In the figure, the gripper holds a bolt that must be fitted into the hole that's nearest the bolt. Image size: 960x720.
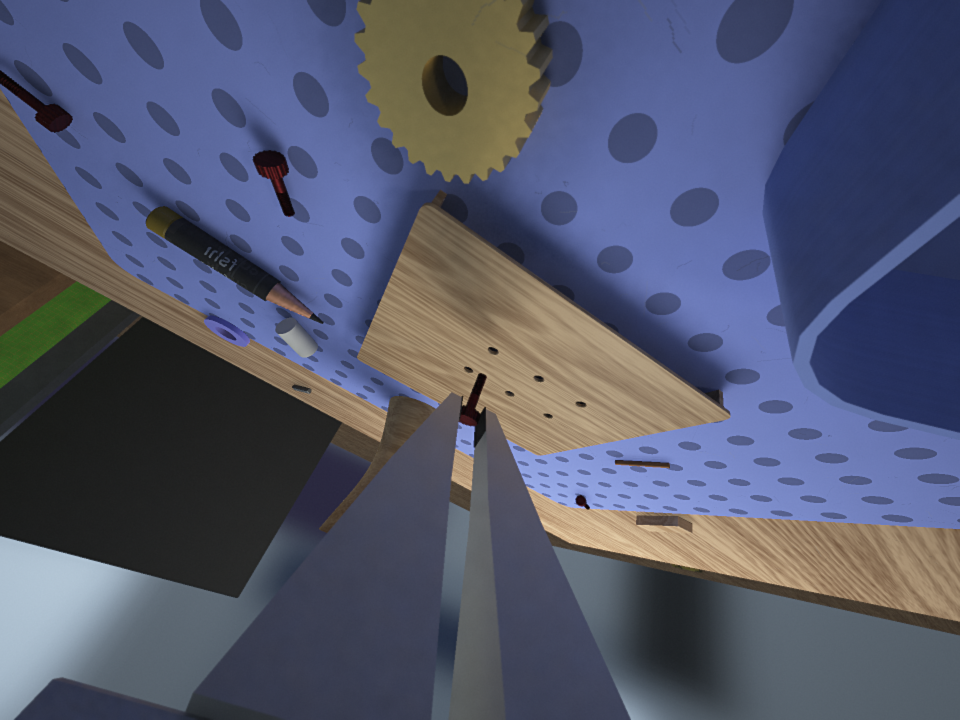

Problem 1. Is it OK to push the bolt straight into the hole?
Yes. It's lined up and straight, so push it straight in.
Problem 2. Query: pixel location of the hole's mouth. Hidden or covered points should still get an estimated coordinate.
[492, 351]
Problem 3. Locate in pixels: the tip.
[482, 375]
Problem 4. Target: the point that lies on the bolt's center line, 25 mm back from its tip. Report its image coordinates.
[466, 418]
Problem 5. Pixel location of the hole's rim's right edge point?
[497, 352]
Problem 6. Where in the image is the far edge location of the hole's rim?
[491, 353]
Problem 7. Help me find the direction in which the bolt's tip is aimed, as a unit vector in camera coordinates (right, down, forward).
[0.32, -0.80, 0.52]
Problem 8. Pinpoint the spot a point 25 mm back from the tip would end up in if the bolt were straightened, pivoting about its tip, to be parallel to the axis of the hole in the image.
[466, 418]
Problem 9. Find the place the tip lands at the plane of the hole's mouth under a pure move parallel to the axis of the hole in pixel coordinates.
[492, 350]
